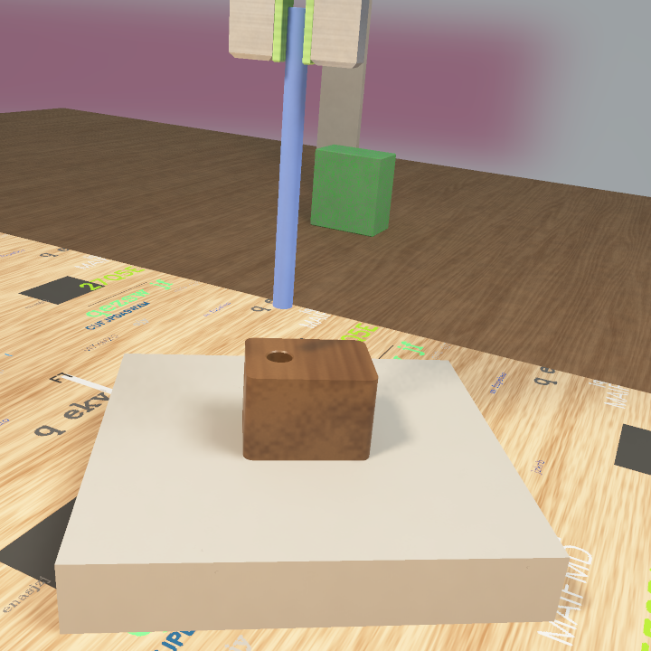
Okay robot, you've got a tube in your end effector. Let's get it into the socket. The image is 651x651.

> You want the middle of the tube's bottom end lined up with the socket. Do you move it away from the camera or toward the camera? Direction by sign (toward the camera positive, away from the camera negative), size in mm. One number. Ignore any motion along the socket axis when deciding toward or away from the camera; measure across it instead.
0
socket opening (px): (279, 356)
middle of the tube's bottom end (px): (282, 305)
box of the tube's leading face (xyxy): [272, 302, 292, 309]
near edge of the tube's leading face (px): (282, 309)
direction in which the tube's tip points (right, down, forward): [-0.07, 0.93, 0.37]
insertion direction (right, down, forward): [-0.07, 0.93, 0.37]
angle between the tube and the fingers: 0.0°
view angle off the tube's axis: 69.0°
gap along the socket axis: 19 mm
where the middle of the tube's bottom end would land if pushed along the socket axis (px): (279, 356)
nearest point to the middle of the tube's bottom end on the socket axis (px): (282, 305)
